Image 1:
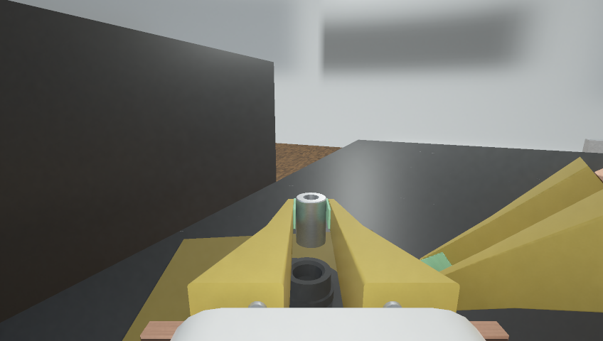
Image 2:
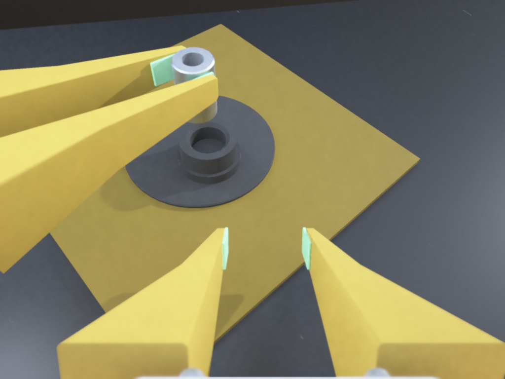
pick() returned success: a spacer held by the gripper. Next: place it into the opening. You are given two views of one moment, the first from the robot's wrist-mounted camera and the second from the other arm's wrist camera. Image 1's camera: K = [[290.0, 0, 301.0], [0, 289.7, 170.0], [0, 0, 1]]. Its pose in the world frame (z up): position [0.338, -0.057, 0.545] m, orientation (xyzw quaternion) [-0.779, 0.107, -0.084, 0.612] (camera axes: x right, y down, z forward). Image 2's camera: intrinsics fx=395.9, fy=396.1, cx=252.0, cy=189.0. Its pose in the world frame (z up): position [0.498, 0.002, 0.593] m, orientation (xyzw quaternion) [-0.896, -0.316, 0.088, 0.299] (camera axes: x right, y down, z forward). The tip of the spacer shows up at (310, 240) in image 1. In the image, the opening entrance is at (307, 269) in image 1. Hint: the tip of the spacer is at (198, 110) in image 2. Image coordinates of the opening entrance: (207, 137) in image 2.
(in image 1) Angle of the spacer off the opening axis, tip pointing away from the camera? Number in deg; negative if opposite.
0.0
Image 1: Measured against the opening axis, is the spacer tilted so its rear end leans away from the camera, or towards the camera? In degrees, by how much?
0.0 degrees
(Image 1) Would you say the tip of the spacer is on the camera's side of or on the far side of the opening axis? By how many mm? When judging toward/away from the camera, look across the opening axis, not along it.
5 mm to the camera's side
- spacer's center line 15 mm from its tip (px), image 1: (310, 218)
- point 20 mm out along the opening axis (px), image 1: (307, 242)
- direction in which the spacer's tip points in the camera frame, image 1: [0.00, 0.97, 0.24]
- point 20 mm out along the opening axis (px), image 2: (205, 110)
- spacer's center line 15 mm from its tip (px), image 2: (195, 85)
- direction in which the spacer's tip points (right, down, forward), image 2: [-0.03, 0.59, 0.81]
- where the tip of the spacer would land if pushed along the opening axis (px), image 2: (201, 143)
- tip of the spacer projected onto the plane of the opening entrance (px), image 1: (310, 274)
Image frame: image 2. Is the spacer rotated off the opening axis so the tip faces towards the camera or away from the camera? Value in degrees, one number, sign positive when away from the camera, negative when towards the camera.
0.0
